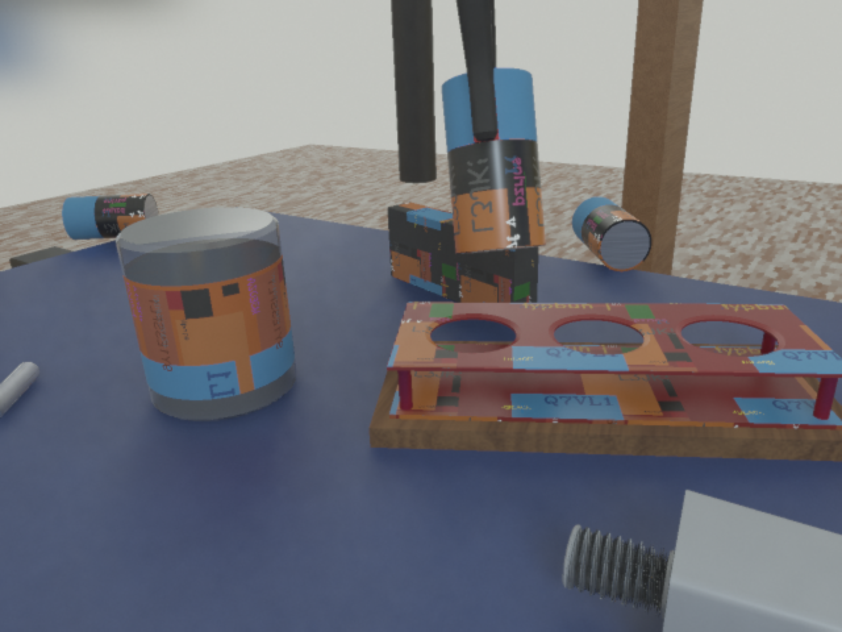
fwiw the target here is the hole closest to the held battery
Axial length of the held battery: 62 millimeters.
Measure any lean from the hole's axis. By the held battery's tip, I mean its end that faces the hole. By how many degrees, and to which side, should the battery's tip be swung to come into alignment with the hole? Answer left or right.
5 degrees, left
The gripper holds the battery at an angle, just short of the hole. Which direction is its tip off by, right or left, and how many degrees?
Right, 5 degrees
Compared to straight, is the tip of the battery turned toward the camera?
Yes
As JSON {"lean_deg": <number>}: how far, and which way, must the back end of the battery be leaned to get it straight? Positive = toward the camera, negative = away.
{"lean_deg": 18}
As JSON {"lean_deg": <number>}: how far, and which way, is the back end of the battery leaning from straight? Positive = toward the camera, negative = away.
{"lean_deg": -18}
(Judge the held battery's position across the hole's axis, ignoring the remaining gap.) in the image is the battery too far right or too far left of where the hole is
too far right
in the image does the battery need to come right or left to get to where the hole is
left
